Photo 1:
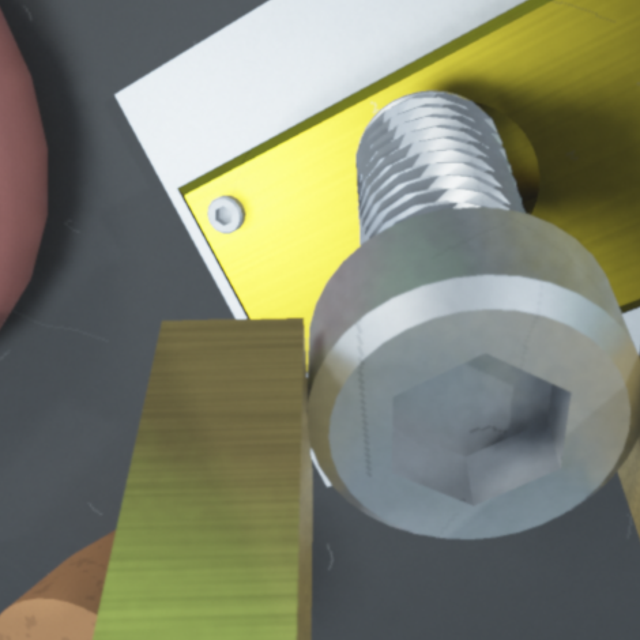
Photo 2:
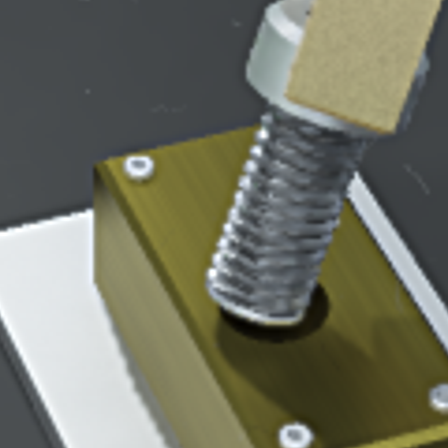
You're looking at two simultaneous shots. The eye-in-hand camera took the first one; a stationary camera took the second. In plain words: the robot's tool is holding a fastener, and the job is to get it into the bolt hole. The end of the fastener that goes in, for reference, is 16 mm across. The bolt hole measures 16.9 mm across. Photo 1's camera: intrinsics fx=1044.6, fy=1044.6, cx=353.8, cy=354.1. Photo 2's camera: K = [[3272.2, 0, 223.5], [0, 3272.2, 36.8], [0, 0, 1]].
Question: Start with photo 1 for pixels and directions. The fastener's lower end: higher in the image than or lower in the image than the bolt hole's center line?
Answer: Higher
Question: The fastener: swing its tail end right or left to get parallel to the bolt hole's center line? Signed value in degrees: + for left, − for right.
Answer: +19
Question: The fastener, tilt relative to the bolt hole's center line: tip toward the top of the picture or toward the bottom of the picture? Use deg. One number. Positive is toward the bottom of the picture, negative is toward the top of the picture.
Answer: -14
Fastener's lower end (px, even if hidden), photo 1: x=428, y=157
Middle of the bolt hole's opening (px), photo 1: x=462, y=179
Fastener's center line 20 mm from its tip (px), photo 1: x=445, y=254
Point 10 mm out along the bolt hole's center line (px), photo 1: x=439, y=200
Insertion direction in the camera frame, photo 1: [0.32, -0.36, 0.88]
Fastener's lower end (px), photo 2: x=253, y=300
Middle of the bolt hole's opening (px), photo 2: x=273, y=303
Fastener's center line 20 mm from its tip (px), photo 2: x=296, y=181
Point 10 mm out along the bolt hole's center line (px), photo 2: x=276, y=254
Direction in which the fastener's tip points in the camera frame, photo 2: [-0.31, 0.90, 0.32]
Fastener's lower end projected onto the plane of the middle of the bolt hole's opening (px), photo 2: x=252, y=316
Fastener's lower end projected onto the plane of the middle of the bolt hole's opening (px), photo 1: x=435, y=152
